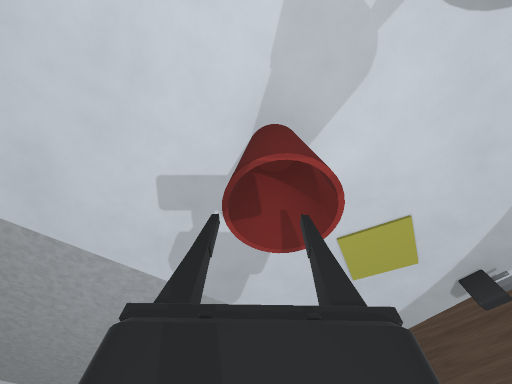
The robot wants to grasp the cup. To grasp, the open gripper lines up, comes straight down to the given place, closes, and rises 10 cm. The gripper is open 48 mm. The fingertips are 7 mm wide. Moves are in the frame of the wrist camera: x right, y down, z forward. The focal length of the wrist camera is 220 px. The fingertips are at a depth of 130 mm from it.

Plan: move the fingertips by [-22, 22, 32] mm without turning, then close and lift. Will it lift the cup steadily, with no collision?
No.
